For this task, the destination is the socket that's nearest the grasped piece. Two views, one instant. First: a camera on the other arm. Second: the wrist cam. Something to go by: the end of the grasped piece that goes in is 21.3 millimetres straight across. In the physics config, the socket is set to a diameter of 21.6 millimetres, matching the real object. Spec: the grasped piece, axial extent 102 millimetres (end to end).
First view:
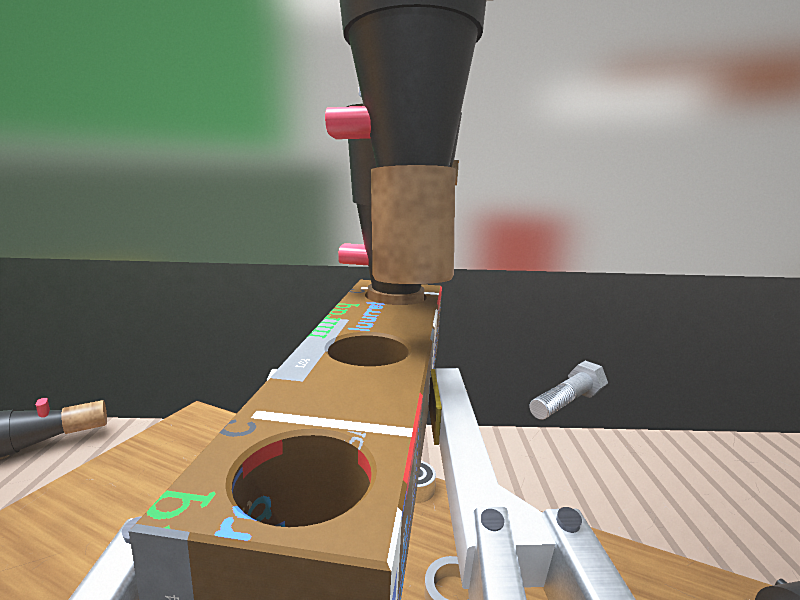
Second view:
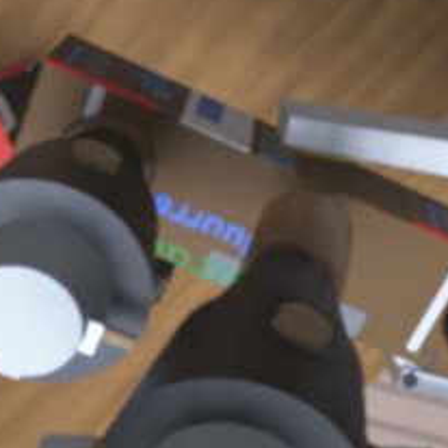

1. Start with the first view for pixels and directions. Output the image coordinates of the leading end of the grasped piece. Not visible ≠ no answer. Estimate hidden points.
(413, 278)
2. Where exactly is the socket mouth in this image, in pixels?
(368, 347)
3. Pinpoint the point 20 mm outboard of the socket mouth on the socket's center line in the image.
(370, 275)
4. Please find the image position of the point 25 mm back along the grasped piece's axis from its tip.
(413, 180)
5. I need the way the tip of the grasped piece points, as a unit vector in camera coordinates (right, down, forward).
[0.01, 0.98, 0.17]
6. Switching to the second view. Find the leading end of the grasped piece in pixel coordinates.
(305, 232)
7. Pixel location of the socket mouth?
(304, 246)
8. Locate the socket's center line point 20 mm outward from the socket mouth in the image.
(305, 283)
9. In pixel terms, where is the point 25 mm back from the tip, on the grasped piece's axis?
(290, 284)
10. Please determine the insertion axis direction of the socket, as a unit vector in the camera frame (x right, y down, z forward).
[-0.01, -0.46, 0.89]
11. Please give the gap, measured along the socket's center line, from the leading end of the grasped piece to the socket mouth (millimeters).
18.7 mm
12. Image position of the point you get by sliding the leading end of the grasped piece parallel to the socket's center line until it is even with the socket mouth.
(305, 201)
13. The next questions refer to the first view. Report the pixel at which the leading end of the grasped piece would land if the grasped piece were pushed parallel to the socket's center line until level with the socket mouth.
(409, 344)
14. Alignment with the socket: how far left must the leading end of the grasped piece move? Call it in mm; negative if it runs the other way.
11.2
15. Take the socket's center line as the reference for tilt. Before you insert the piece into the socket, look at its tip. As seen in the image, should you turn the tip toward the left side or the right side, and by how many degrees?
The left side, 3 degrees
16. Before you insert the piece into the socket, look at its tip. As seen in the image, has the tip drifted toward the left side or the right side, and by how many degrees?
The right side, 3 degrees
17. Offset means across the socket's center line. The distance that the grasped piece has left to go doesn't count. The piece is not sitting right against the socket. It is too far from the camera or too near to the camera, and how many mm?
Too far from the camera, by 3.4 mm.
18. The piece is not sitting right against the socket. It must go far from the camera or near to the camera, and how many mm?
Near to the camera, by 3.4 mm.
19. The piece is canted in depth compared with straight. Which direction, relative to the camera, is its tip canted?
Toward the camera
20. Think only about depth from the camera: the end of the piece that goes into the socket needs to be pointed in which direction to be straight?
Away from the camera
